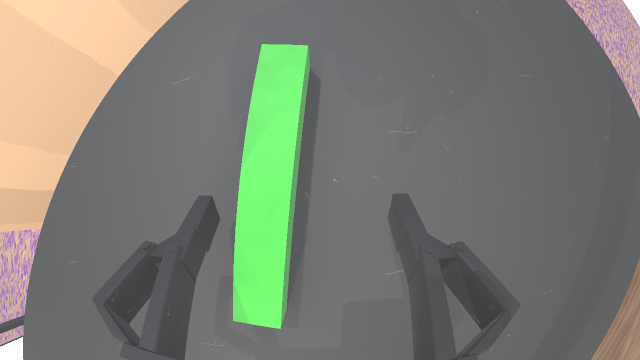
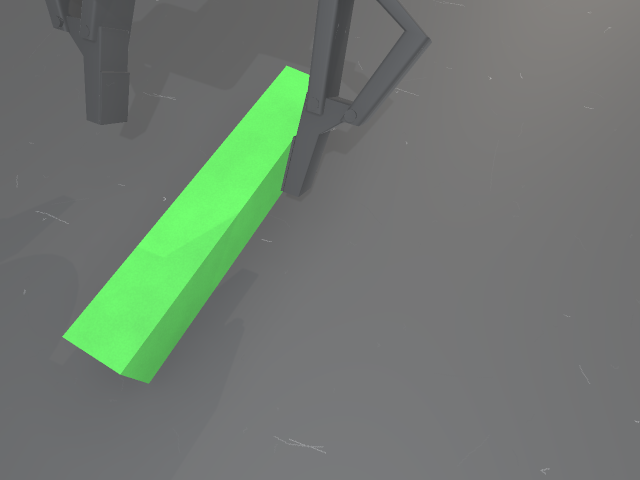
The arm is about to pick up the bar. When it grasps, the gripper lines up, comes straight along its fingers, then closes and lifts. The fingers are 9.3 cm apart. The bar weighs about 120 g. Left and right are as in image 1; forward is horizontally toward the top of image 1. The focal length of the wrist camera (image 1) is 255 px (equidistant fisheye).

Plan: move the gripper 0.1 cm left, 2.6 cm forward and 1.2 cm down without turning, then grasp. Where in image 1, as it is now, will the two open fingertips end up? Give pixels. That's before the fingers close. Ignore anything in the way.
(223, 162) and (381, 159)

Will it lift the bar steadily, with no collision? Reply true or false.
true
